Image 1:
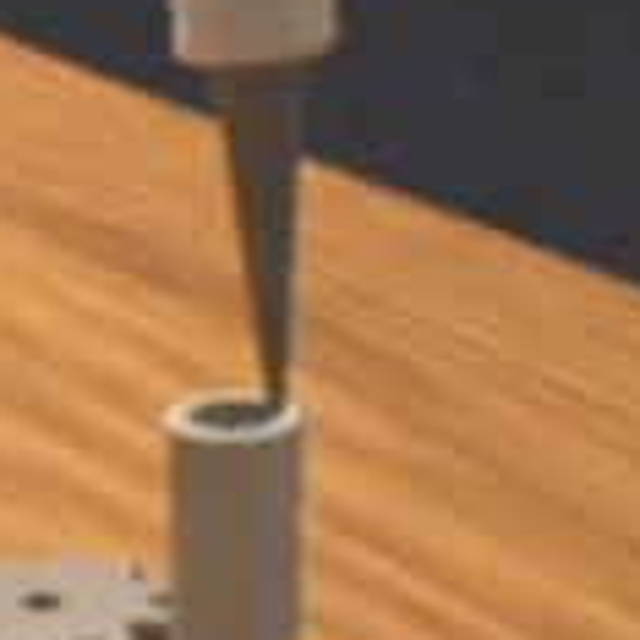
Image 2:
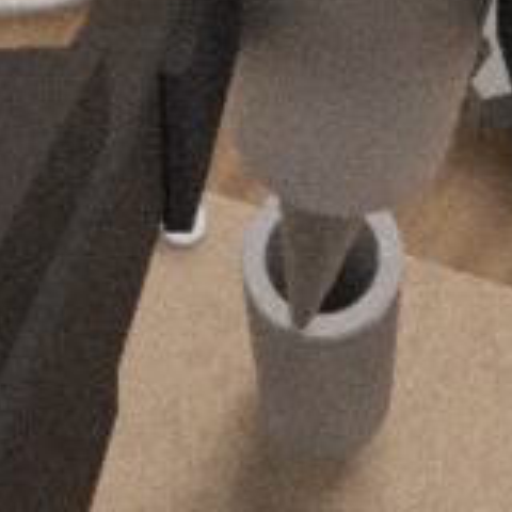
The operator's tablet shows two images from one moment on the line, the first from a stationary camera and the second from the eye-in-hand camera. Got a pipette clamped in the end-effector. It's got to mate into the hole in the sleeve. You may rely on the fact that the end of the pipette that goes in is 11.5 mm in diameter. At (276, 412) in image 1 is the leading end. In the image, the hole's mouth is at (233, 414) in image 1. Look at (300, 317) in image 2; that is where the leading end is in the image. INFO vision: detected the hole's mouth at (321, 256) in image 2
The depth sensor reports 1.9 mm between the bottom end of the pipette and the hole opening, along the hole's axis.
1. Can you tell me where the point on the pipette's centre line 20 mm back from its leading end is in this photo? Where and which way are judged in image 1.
(267, 249)
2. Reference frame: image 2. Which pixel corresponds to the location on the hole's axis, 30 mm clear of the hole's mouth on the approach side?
(318, 151)
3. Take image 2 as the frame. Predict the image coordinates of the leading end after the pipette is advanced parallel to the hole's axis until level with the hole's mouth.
(301, 322)
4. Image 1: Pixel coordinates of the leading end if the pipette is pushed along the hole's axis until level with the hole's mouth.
(276, 426)
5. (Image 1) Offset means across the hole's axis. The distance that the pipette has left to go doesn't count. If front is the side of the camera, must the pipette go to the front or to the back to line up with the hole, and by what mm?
To the back, 4.7 mm.
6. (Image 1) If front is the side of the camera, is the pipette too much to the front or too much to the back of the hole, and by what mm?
Too much to the front, 4.7 mm.
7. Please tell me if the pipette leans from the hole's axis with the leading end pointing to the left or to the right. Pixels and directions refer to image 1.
right
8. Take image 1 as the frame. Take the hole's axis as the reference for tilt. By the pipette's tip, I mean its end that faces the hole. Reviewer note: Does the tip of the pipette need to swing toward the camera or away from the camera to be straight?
The tip needs to swing 7° away from the camera.
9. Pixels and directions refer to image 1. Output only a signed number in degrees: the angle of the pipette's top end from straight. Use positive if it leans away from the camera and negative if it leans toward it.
7
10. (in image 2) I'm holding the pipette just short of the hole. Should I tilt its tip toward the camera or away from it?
Away from the camera.
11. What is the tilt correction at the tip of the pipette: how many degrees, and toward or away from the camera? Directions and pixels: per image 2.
6° away from the camera
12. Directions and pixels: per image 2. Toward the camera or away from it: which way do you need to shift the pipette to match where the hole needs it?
Away
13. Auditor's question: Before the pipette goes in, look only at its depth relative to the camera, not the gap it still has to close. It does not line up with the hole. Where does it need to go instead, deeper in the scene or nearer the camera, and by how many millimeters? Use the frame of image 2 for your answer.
Deeper in the scene, 6.6 mm
